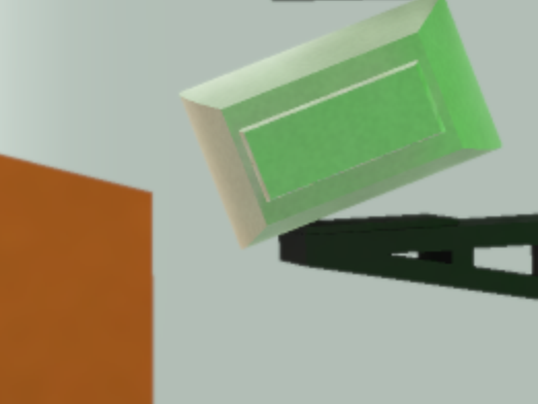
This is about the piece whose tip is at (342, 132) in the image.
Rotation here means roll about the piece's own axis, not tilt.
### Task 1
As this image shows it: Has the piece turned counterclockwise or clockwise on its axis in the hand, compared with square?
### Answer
counterclockwise

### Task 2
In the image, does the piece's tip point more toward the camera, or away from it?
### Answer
toward

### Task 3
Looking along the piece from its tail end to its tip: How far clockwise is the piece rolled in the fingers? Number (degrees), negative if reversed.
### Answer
+20

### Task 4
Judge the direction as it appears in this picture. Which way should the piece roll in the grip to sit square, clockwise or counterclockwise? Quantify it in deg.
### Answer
clockwise, 20 degrees
